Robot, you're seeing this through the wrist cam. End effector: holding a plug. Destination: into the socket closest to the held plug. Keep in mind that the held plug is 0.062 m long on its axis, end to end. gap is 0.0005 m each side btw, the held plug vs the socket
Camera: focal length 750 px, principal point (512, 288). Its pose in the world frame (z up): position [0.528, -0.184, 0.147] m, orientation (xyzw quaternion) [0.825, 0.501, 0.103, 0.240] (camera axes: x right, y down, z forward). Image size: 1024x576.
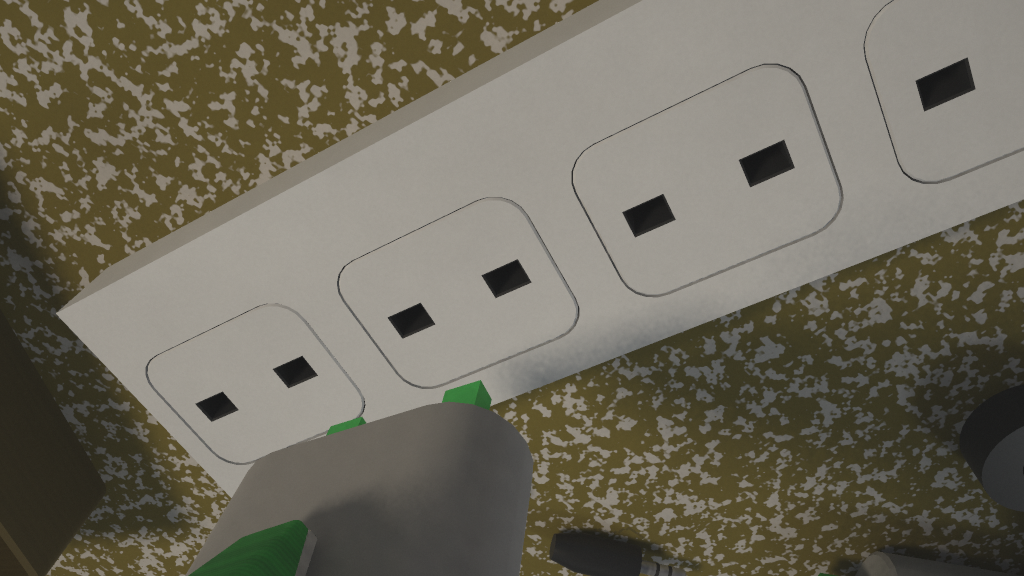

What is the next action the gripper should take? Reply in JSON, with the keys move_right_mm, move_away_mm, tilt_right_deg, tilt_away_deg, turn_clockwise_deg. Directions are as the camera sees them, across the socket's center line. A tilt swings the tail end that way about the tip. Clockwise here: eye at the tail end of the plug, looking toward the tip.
{"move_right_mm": 3.1, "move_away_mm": -3.1, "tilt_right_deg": 3, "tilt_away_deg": -1, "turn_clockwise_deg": -4}
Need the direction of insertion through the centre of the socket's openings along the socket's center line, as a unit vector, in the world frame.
[0.00, 0.00, -1.00]
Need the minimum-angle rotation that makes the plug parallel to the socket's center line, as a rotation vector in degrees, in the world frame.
[-2, 2, 0]
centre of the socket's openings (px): (457, 300)
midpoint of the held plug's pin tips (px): (409, 411)
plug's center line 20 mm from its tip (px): (375, 501)
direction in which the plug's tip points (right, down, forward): [0.12, -0.49, 0.86]
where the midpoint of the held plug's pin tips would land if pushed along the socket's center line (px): (439, 309)
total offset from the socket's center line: 4.4 mm
